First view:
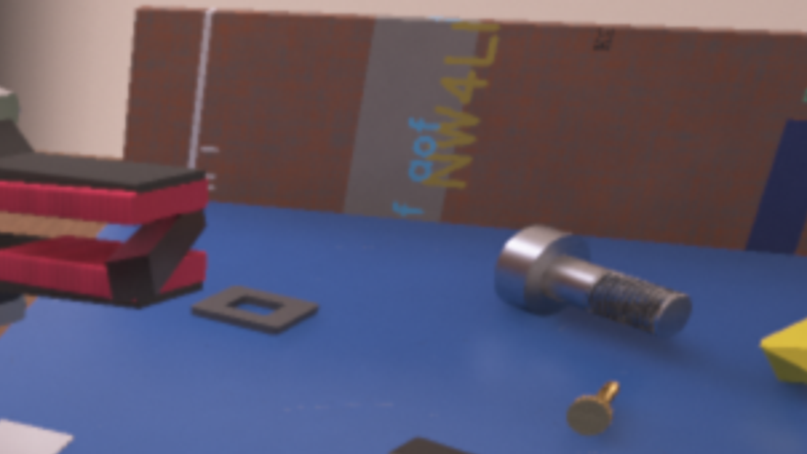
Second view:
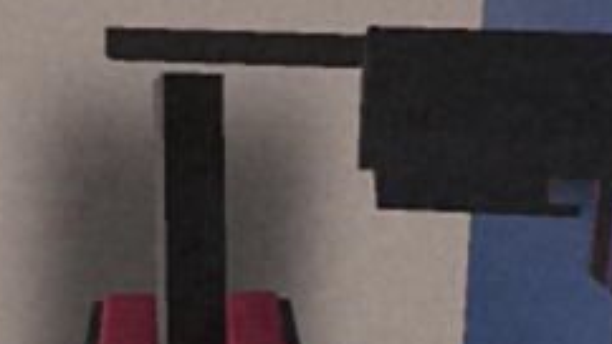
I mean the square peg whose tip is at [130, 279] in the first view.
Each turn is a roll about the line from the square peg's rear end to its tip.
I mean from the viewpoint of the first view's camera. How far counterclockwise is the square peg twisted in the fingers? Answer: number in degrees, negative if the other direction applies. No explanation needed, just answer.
11
